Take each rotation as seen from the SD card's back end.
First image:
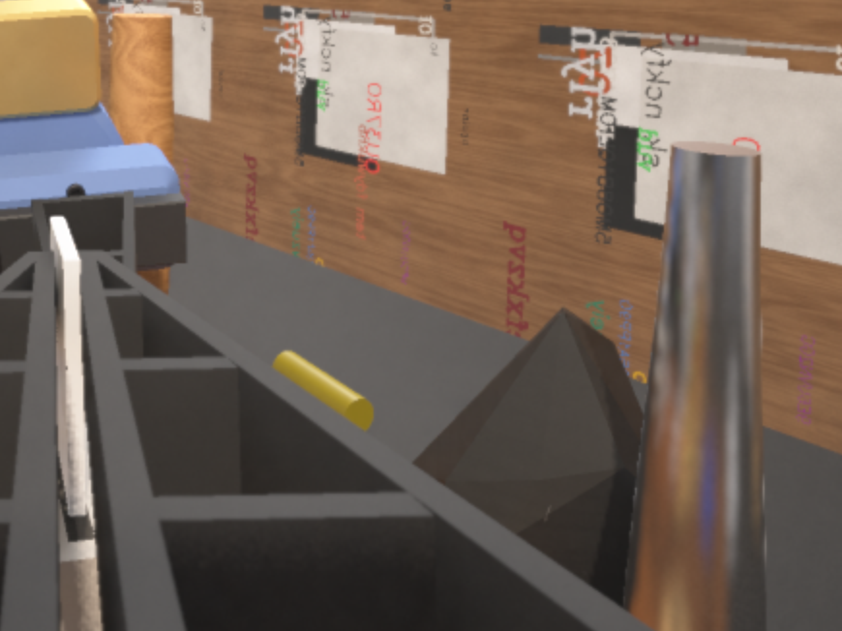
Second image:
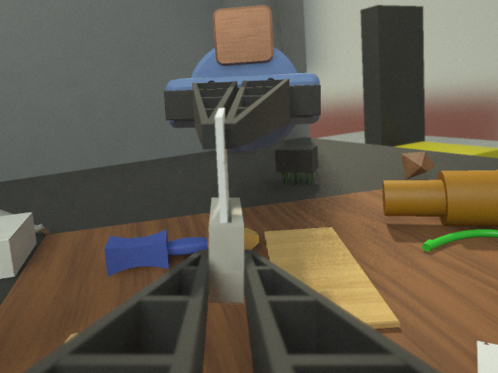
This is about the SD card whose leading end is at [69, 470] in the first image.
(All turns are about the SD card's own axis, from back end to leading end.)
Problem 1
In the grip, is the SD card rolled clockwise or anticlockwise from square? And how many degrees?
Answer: Anticlockwise, 4°

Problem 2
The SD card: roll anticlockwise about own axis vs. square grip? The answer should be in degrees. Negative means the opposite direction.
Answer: +4
